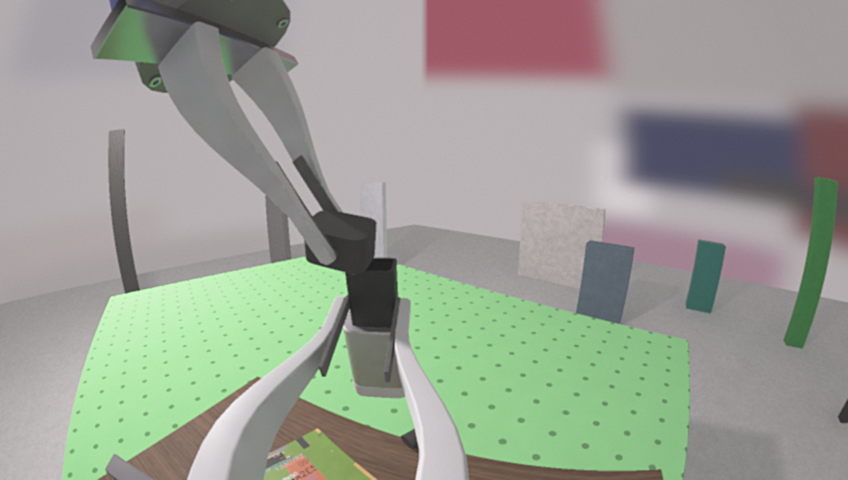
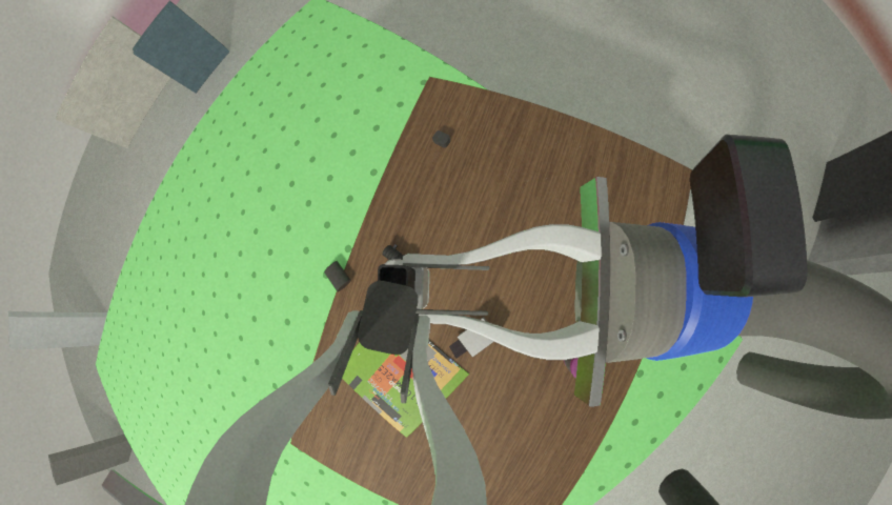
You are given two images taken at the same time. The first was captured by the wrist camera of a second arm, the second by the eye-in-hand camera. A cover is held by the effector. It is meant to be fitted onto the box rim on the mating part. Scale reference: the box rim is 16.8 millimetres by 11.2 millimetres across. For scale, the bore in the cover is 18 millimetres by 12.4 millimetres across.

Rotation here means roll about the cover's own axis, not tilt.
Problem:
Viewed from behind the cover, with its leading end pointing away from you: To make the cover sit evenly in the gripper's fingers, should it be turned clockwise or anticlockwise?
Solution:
anticlockwise
